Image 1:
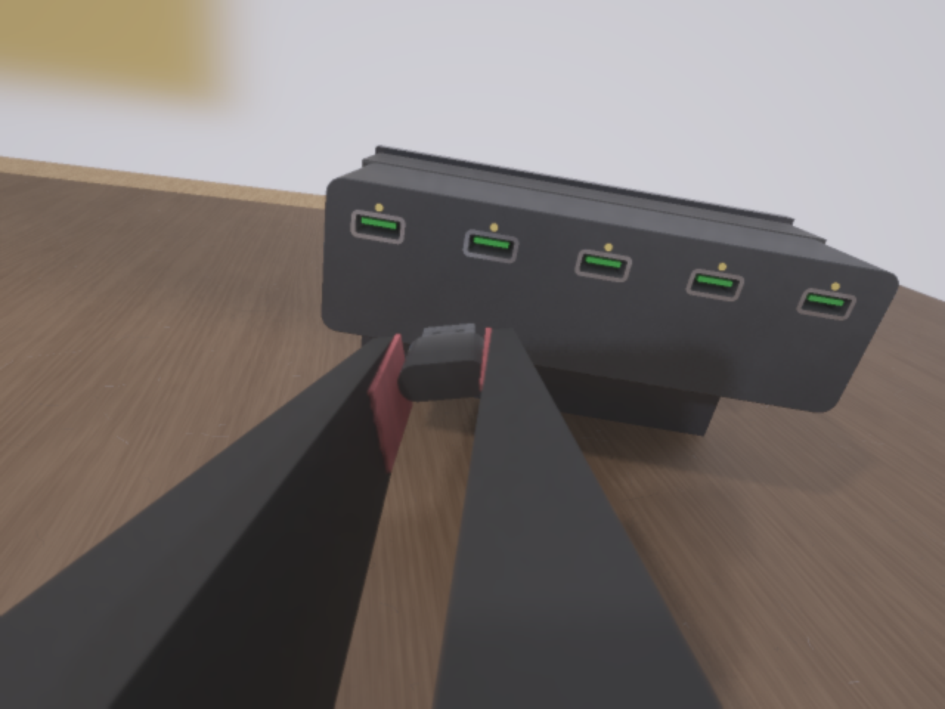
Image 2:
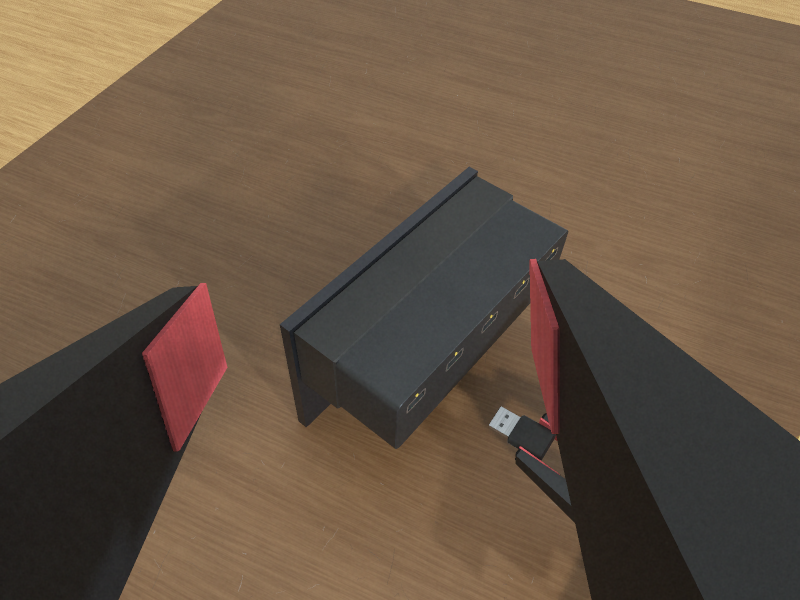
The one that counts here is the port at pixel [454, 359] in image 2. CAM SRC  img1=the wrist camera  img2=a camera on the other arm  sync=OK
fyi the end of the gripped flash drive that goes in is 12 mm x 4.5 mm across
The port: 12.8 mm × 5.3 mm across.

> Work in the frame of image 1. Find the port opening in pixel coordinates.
(490, 246)

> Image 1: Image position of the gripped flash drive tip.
(450, 334)

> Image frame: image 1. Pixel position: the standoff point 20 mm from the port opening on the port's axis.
(488, 265)

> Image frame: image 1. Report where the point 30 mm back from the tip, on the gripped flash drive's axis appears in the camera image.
(442, 380)

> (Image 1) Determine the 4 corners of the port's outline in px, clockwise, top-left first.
(469, 233), (515, 241), (511, 259), (466, 251)

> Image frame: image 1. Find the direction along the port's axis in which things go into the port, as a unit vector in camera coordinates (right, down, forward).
[0.06, -0.42, 0.90]

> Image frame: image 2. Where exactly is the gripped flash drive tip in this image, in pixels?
(495, 416)

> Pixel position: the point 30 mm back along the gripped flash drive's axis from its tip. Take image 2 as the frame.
(546, 446)

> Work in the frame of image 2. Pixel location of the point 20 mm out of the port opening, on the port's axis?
(486, 380)

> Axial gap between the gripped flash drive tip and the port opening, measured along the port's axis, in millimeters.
32.3 mm

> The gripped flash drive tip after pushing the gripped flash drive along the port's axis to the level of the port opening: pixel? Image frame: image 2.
(445, 381)

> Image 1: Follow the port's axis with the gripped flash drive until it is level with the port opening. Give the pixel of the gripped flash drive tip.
(461, 291)

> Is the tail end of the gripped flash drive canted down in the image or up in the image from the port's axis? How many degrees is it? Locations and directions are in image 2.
Up, 5 degrees

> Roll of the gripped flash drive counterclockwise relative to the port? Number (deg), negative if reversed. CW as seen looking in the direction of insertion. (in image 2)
15

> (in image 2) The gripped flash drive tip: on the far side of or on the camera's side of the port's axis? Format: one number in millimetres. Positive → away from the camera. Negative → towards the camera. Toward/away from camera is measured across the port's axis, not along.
9.5

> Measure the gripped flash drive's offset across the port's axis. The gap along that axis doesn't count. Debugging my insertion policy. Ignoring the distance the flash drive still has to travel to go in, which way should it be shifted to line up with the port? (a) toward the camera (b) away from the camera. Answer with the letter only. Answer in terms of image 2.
a

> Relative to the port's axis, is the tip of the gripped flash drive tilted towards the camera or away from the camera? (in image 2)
Away

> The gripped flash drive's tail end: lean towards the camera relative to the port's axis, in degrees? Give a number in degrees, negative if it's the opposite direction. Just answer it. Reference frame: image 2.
5

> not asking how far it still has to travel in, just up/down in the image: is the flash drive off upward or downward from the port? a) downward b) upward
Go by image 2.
a

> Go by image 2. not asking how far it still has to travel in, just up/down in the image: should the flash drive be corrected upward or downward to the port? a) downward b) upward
b

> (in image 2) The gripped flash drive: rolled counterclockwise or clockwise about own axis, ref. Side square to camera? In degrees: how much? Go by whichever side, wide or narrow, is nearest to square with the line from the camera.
Clockwise, 15 degrees

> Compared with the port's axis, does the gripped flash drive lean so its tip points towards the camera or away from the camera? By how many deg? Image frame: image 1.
Away, 7 degrees

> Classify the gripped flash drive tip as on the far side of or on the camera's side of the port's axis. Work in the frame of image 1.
Far side
